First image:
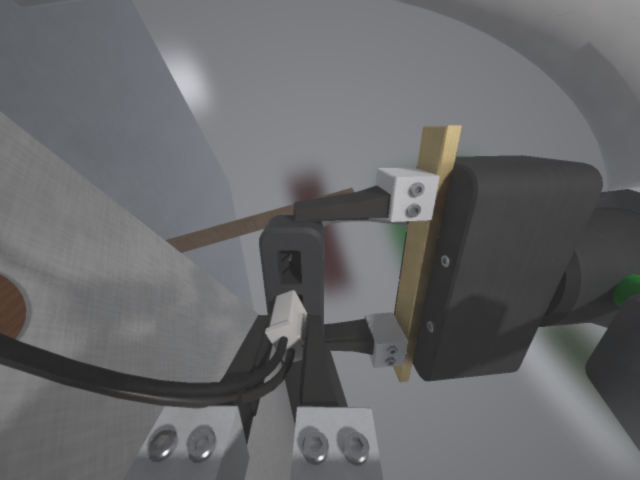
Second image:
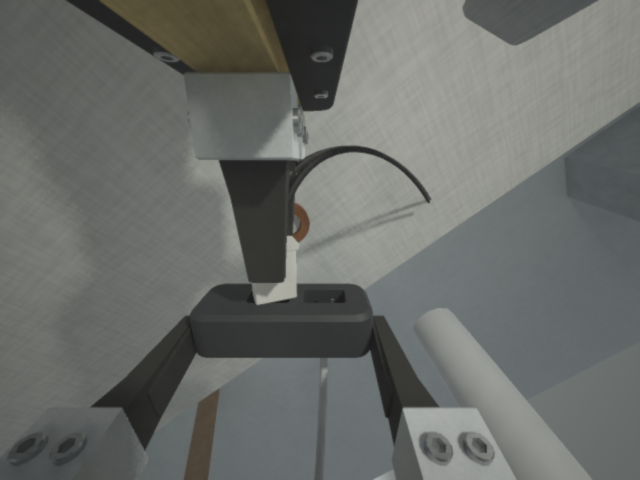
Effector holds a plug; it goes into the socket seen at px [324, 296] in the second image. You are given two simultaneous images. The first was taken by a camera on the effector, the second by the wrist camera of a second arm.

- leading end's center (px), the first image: [292, 306]
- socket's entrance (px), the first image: [289, 268]
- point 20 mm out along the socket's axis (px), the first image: [281, 300]
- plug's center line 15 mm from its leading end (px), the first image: [289, 332]
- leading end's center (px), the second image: [274, 295]
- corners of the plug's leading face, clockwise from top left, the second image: [252, 293], [291, 286], [297, 297], [255, 305]
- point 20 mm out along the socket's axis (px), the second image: [324, 245]
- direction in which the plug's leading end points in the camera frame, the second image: [-0.02, 0.94, 0.34]
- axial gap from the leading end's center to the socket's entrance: 0.3 mm
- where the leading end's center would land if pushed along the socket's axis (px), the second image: [274, 296]
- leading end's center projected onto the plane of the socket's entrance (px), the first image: [292, 305]

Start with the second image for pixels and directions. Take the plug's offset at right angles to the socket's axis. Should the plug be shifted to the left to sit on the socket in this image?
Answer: No

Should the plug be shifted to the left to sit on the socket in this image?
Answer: No

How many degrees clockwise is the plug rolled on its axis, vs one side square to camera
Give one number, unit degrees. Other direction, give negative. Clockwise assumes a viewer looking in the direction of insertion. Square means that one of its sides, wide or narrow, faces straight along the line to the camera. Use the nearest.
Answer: -10

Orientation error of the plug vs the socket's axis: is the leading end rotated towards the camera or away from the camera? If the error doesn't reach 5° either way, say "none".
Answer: none

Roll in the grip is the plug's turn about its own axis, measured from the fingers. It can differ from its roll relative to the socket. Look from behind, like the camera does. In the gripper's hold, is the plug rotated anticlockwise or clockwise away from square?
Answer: It's rotated anticlockwise by 22 degrees.

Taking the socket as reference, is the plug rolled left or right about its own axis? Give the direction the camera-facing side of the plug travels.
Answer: right

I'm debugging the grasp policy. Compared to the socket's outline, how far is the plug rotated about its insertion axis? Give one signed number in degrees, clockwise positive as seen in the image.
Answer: -22°
